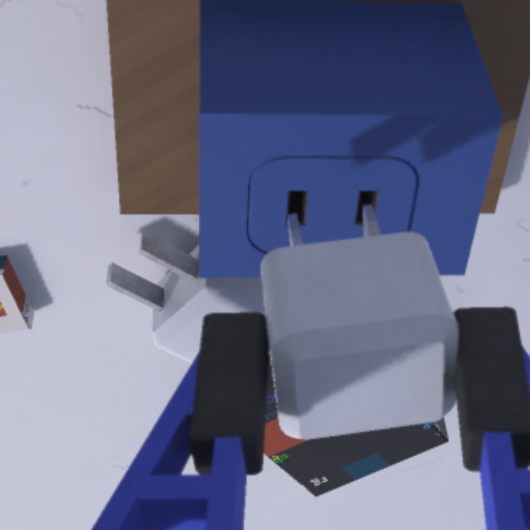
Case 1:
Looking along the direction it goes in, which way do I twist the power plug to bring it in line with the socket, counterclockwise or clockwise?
Twist it 7° clockwise.

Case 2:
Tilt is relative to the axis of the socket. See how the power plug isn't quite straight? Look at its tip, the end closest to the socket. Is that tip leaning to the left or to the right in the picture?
Left

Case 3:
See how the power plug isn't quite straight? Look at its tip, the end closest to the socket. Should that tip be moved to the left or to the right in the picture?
Right

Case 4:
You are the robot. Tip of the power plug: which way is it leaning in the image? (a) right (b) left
b

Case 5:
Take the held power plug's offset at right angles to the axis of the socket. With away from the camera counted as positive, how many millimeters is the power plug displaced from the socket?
-6.1 mm

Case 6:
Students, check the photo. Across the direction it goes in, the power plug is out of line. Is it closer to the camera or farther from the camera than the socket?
Closer

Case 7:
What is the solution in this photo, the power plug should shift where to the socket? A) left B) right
B

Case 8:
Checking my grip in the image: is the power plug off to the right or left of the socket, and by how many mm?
Left, 0.7 mm

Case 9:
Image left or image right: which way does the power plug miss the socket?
Image left

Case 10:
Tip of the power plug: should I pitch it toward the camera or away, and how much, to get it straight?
Toward, 7°

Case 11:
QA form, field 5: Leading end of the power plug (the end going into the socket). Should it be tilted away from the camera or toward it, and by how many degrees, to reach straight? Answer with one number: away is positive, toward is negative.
-7°

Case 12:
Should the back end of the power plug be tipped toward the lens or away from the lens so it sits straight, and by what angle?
Away from the lens, 7°
